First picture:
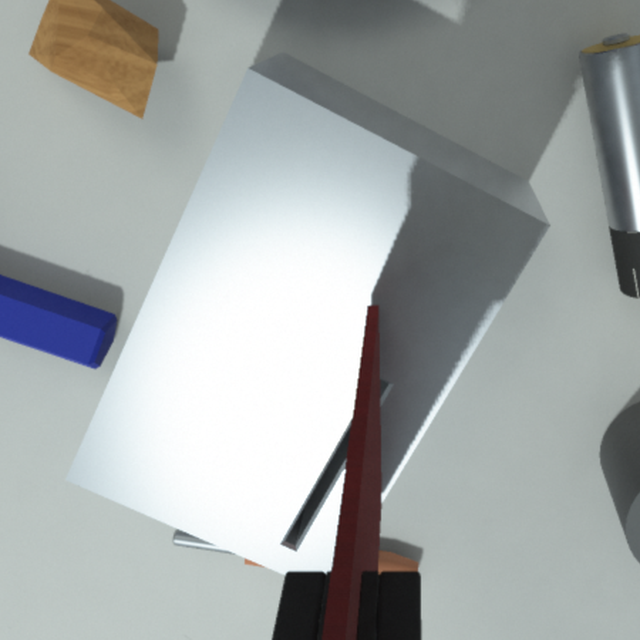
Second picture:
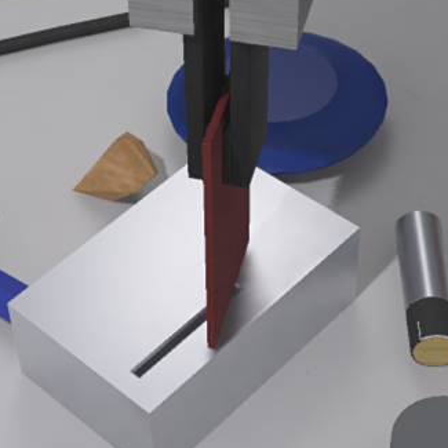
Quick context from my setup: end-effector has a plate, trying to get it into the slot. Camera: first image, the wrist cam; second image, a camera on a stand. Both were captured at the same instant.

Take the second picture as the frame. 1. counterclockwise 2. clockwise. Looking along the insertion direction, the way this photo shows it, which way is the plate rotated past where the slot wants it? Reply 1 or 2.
1
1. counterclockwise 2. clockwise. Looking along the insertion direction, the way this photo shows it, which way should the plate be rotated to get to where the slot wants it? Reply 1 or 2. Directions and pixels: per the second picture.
2
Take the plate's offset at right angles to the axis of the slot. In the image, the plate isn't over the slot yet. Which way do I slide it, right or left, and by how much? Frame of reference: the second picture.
Left, 12 mm
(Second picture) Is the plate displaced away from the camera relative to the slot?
Yes
